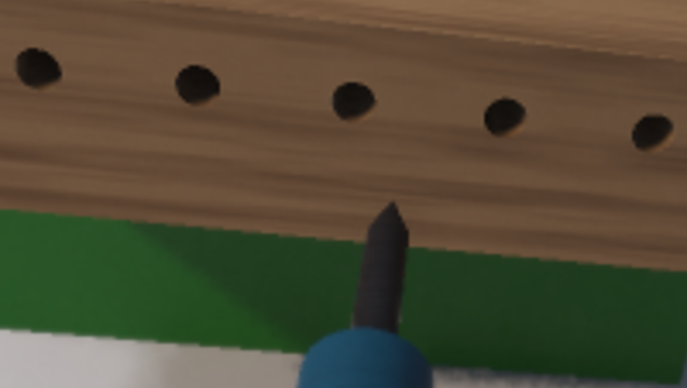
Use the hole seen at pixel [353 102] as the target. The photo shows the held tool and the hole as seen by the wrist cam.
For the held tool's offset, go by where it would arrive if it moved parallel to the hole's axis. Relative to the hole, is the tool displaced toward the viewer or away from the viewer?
Away from the viewer
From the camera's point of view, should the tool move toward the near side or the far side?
Toward the near side.
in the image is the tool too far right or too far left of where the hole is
too far right
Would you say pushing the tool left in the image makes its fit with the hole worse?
No
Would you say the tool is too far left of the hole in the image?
No
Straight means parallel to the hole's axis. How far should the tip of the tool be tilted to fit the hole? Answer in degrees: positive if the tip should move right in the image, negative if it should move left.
-2°
